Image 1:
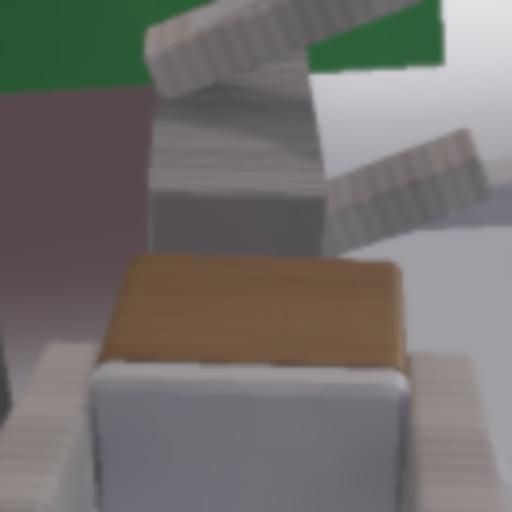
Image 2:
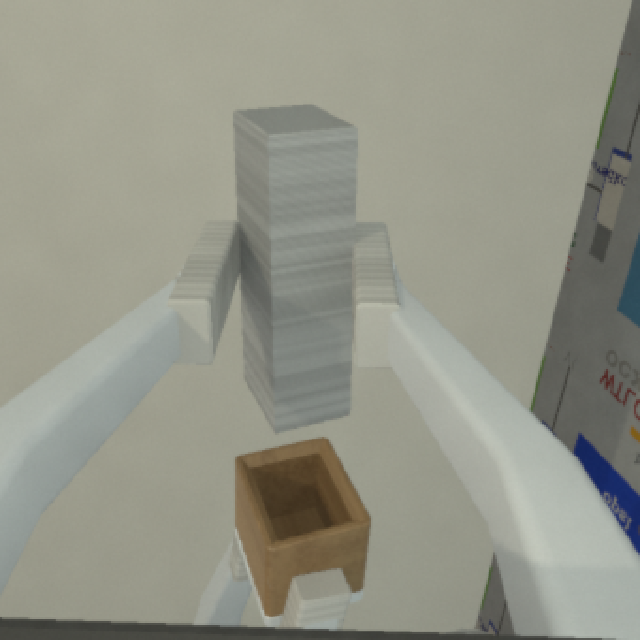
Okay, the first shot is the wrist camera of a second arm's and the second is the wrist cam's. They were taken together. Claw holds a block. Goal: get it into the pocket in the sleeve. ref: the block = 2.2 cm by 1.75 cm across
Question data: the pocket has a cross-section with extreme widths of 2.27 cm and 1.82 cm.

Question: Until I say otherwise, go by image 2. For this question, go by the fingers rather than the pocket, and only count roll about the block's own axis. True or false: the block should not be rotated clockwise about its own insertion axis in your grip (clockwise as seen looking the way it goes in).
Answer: False
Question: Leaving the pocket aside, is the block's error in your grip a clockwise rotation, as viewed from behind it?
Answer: No
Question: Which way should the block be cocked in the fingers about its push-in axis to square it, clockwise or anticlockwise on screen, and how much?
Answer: clockwise, 24°
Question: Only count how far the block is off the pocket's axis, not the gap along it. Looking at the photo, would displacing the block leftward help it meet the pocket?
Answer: No
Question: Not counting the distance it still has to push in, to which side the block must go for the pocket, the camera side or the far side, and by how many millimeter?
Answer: To the camera side, 4.3 mm.
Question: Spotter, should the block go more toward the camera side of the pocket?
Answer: Yes
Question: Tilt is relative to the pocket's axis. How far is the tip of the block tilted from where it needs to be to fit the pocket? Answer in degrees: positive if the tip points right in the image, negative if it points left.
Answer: +2°
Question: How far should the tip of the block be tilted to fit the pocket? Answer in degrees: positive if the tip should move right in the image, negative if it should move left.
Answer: -2°
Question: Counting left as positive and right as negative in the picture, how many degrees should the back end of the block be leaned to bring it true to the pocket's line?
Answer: -2°
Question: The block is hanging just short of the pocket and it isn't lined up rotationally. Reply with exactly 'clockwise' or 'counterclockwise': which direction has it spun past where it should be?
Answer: counterclockwise
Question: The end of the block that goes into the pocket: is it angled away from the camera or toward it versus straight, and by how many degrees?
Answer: Toward the camera, 4°
